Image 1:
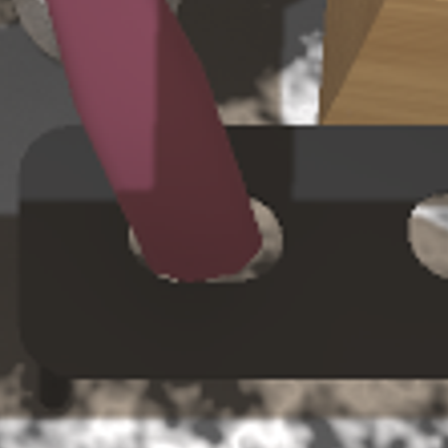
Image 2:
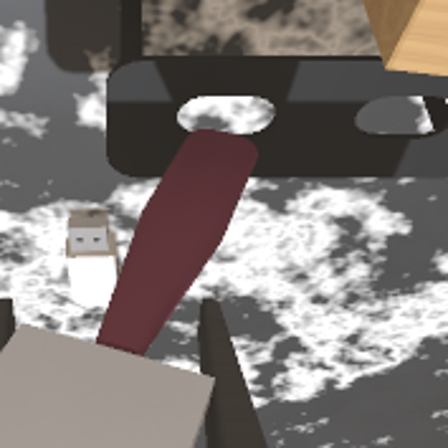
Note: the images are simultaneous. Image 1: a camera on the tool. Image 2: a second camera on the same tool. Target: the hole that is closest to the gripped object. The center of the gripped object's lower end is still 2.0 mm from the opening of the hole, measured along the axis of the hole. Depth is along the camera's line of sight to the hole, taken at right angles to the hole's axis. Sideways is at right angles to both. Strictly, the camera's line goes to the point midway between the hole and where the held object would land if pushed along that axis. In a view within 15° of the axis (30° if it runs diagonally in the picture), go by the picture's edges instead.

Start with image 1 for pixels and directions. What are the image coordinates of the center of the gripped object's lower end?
(210, 265)
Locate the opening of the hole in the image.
(206, 234)
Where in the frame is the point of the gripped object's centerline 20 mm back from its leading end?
(173, 173)
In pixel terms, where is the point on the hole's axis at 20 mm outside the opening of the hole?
(226, 182)
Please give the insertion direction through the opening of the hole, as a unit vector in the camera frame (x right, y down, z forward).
[0.00, 0.37, 0.93]
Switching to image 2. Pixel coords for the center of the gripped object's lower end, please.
(225, 140)
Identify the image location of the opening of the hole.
(226, 118)
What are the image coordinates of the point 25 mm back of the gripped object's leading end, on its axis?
(197, 196)
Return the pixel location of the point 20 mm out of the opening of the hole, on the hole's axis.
(235, 189)
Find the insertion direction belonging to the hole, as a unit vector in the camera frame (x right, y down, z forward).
[0.00, -0.71, 0.71]
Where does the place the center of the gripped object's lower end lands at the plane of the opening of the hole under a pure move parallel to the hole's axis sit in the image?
(224, 134)
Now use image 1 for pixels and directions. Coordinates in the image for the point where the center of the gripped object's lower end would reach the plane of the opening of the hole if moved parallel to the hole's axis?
(208, 270)
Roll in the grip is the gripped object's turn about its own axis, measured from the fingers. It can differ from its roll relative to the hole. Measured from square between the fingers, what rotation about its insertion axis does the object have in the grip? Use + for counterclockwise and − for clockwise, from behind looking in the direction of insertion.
-3°
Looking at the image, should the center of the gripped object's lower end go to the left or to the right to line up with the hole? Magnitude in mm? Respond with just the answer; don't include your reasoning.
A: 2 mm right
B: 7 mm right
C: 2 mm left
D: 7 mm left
C
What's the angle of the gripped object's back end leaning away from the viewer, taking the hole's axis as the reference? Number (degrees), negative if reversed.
+10
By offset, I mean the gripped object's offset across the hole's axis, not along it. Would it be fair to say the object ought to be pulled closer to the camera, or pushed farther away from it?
pushed
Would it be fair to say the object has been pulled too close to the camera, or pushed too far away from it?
pulled
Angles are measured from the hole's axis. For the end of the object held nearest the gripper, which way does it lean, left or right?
left
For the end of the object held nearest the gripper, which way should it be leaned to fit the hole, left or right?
right
